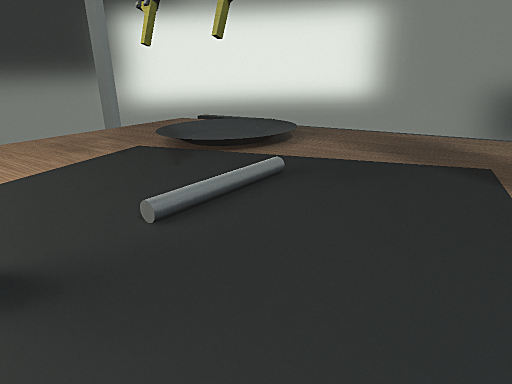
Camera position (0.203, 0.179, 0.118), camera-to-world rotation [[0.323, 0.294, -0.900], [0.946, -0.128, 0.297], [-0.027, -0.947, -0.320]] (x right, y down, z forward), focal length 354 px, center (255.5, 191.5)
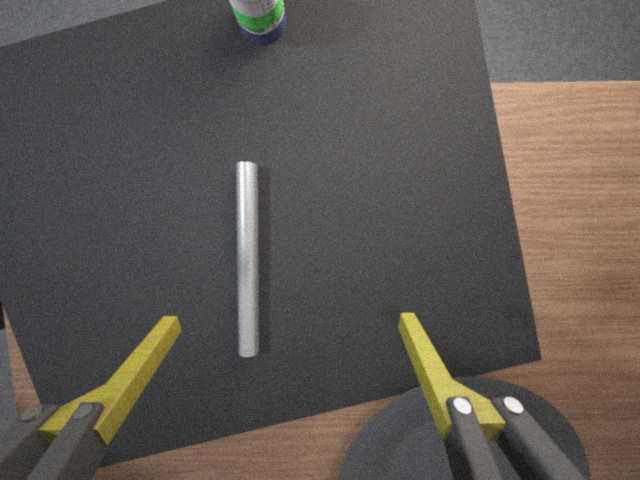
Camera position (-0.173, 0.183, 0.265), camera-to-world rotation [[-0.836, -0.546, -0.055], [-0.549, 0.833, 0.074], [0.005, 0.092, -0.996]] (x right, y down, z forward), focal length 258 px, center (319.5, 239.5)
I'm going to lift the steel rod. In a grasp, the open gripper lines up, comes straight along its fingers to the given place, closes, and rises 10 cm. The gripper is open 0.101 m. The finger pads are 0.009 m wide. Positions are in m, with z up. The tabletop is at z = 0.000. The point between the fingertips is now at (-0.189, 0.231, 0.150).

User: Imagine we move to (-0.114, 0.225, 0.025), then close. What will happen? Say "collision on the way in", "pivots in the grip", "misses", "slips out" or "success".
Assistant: misses

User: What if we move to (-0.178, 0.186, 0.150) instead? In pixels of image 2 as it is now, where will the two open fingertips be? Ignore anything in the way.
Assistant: (209, 228) and (437, 225)

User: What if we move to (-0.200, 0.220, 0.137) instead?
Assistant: (222, 307) and (421, 304)

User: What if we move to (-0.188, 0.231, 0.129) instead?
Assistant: (198, 306) and (385, 304)

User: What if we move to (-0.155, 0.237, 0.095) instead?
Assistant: (174, 269) and (326, 268)
